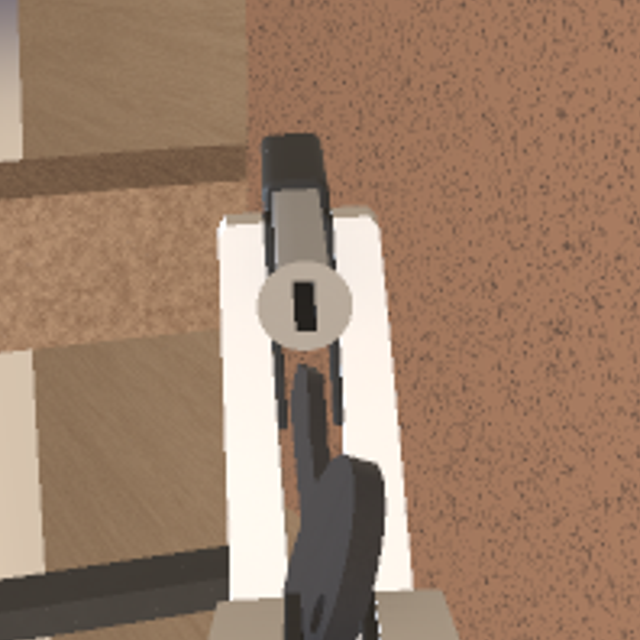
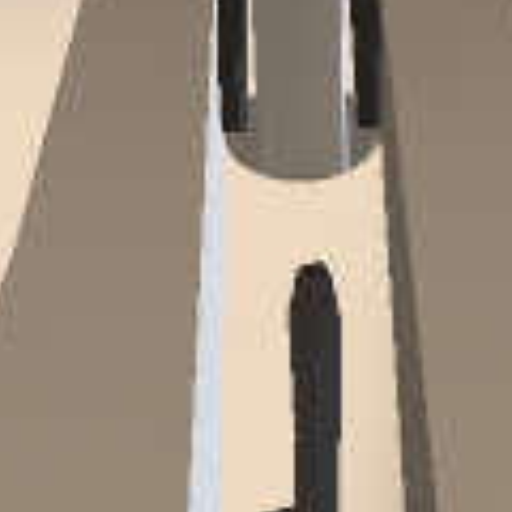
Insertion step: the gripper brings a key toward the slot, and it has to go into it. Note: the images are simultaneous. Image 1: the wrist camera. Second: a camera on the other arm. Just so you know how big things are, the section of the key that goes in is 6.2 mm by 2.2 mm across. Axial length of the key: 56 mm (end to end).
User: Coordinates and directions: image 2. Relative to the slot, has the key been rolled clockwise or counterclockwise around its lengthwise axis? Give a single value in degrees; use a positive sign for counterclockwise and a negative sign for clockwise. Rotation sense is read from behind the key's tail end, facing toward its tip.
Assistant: -21.5
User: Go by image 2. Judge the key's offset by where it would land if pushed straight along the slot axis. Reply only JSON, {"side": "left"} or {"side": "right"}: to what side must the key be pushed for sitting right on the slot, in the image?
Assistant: {"side": "left"}
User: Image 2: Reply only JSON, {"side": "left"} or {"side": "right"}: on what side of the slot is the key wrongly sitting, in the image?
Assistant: {"side": "right"}
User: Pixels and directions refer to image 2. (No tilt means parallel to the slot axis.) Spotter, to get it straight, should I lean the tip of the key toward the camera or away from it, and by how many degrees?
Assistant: Toward the camera, 3.6°
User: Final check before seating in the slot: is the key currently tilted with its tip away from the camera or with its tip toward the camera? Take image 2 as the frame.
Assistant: It is tilted with its tip 3.6° away from the camera.
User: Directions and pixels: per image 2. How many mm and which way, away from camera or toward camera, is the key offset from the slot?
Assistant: 4 mm toward the camera.
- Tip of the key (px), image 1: [304, 371]
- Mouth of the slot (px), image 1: [304, 306]
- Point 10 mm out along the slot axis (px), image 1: [307, 336]
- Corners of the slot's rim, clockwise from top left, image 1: [292, 281], [314, 280], [317, 330], [295, 332]
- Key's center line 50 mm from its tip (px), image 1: [332, 612]
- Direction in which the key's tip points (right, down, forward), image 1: [-0.03, -0.60, 0.80]
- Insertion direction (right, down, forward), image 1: [-0.01, -0.55, 0.83]
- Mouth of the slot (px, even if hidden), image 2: [302, 130]
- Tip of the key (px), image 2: [313, 270]
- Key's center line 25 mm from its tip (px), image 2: [313, 490]
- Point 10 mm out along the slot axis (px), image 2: [304, 226]
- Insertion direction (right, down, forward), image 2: [-0.04, -0.85, -0.52]
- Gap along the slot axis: 11 mm
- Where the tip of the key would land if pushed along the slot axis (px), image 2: [311, 165]
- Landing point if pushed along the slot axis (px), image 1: [302, 337]
